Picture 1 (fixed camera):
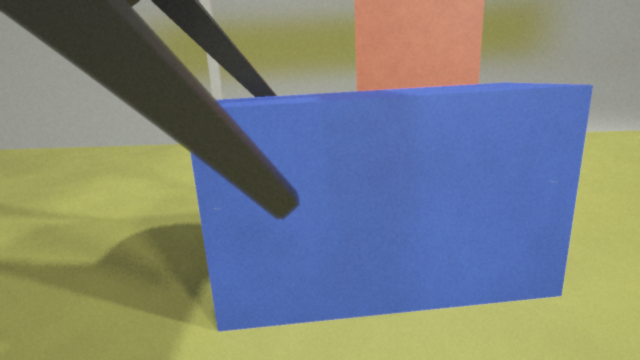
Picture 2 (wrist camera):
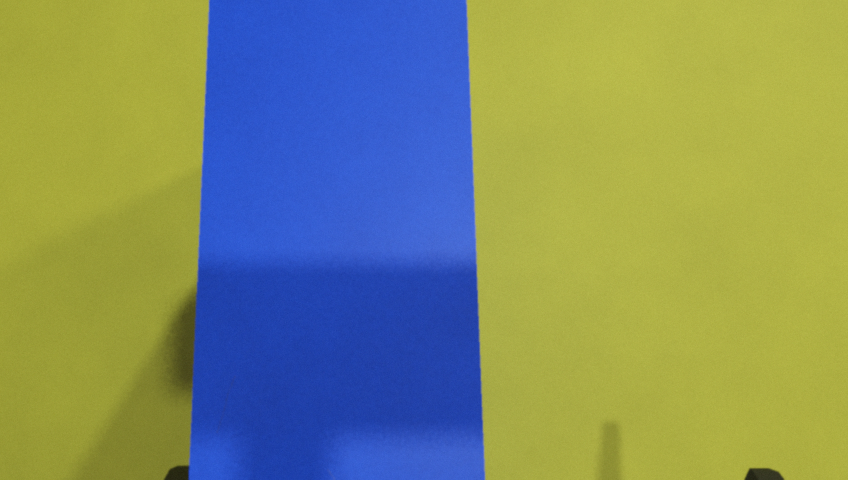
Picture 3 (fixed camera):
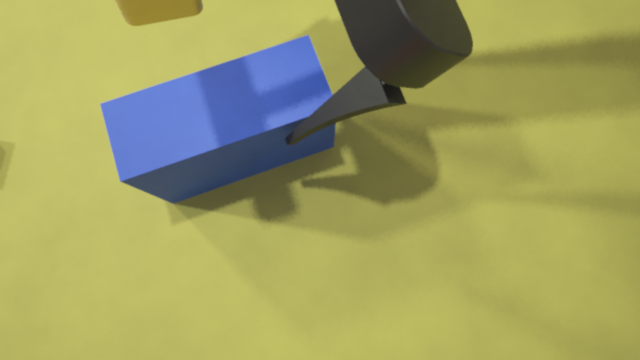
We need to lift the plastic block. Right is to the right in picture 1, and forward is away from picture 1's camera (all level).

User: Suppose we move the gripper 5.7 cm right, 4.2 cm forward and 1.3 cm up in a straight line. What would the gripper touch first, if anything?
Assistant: Nothing
